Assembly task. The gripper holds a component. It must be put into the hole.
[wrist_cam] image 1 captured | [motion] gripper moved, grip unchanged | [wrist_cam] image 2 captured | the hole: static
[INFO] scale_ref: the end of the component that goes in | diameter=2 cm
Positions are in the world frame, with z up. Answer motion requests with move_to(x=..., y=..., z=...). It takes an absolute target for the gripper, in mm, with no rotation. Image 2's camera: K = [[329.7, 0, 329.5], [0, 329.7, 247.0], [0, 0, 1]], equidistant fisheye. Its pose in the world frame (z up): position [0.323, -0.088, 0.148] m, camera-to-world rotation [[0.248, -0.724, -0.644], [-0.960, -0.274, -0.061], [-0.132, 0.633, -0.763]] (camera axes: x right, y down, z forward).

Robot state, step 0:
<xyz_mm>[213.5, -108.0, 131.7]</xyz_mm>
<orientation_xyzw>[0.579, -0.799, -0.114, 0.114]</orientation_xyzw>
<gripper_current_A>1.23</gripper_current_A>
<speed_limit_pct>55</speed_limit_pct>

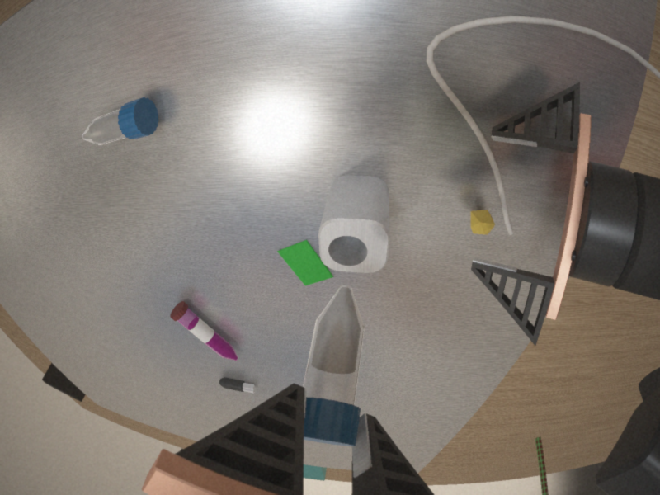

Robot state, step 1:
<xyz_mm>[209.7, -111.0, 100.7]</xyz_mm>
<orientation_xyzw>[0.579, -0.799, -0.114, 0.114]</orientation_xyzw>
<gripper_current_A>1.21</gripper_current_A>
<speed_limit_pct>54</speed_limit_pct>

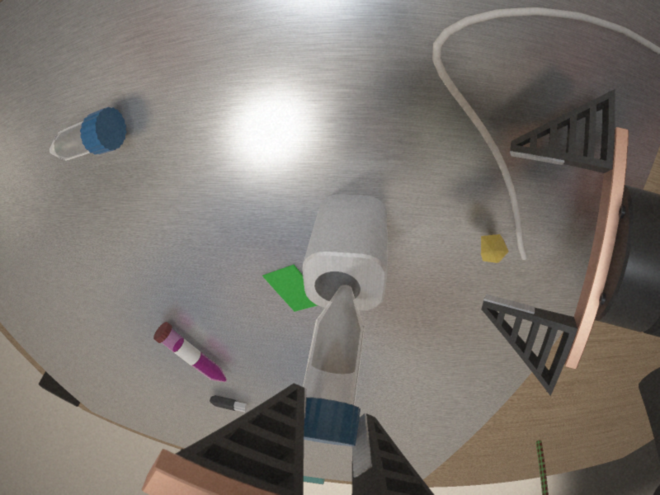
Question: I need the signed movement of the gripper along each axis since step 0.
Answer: [-3.8, -3.0, -31.0]
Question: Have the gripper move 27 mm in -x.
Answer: move_to(x=182.7, y=-111.0, z=100.7)
